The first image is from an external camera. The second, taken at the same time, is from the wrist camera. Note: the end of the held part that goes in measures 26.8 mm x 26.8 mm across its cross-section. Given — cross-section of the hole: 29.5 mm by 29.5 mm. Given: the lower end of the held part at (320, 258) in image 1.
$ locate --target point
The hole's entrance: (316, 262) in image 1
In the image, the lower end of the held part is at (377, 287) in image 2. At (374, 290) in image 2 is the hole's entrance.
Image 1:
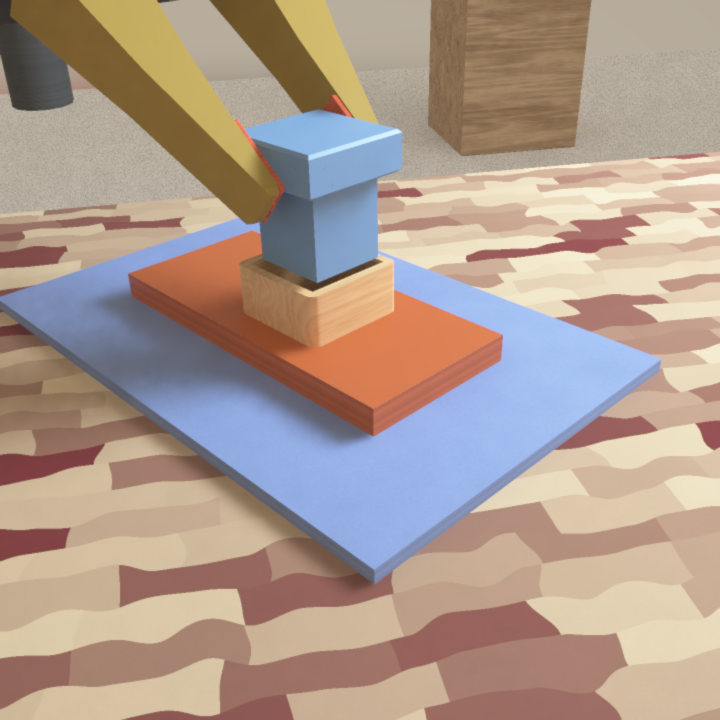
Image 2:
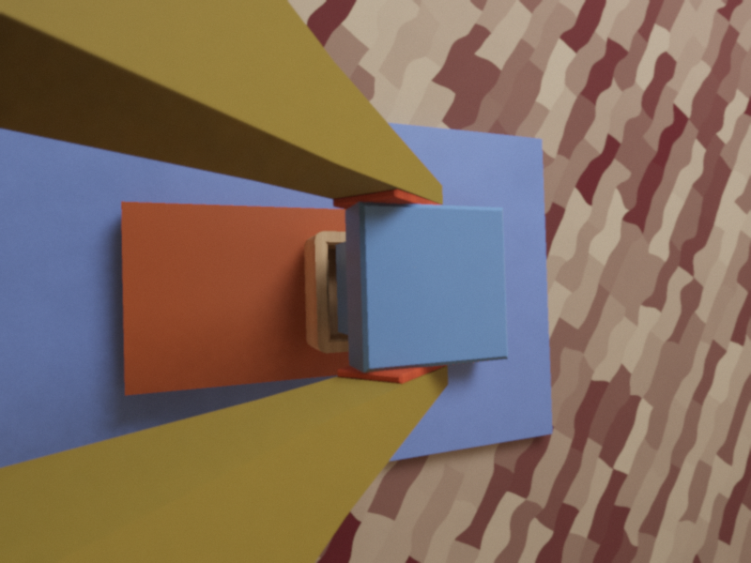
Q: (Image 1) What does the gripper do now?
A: Shift the held part 1.3 mm left. Then slide it straight in.
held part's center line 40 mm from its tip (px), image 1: (314, 136)
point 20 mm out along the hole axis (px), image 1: (313, 204)
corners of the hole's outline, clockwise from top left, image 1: (253, 263), (320, 238), (380, 261), (312, 290)
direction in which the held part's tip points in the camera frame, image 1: [0.02, 0.86, 0.51]
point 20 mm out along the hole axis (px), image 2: (398, 290)
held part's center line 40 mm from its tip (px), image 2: (436, 285)
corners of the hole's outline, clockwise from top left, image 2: (328, 244), (414, 245), (417, 333), (330, 339)
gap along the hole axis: 1.5 mm
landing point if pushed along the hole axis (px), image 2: (376, 287)
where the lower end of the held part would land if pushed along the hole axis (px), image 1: (320, 262)
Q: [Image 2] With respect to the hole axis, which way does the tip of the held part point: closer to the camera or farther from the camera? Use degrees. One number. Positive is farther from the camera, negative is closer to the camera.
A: 0
